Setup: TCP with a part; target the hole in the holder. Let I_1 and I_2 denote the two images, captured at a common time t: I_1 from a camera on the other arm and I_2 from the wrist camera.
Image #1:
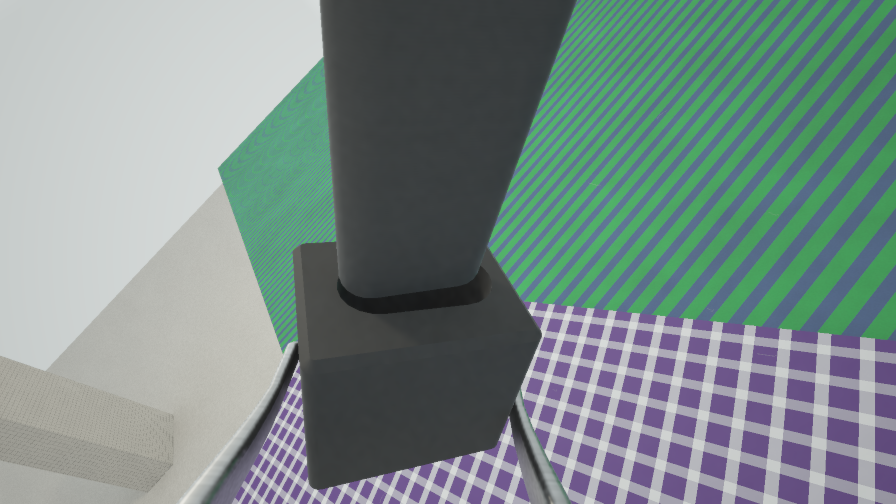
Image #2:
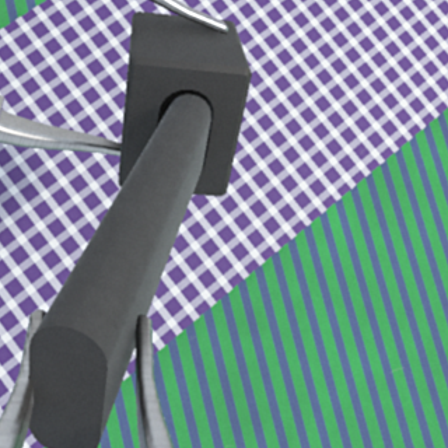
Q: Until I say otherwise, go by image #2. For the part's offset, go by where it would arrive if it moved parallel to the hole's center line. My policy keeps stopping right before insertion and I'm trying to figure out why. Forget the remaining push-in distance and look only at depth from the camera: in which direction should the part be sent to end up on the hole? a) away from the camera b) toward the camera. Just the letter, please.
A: a
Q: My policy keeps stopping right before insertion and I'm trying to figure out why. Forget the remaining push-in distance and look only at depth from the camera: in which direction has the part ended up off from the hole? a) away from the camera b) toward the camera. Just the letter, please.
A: b
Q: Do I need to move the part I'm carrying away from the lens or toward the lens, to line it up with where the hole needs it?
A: I need to move it away from the lens.
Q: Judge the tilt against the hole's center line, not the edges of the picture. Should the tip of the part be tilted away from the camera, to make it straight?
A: No
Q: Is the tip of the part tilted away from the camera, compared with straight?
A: Yes
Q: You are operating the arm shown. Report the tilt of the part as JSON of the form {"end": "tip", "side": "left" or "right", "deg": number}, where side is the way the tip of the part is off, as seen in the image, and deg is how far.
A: {"end": "tip", "side": "right", "deg": 13}
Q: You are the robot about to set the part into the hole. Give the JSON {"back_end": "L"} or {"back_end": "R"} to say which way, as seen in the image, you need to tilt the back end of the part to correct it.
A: {"back_end": "R"}
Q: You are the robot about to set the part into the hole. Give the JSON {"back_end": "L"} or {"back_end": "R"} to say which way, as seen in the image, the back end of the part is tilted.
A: {"back_end": "L"}
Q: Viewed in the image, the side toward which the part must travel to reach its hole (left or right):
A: Left
